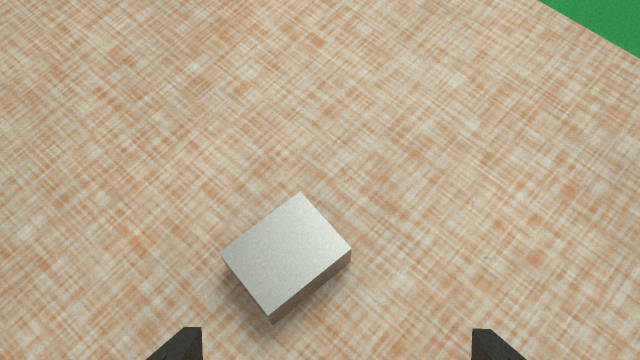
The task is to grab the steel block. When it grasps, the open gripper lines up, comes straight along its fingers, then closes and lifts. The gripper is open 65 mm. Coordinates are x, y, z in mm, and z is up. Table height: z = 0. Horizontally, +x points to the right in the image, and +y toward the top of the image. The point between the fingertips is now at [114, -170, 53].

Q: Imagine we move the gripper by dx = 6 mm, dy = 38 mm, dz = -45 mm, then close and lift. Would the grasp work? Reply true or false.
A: false

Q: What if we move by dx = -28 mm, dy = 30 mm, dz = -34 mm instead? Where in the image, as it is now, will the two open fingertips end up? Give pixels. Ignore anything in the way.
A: [145, 271] and [347, 272]

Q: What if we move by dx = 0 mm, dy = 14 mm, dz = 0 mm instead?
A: [207, 290] and [465, 291]
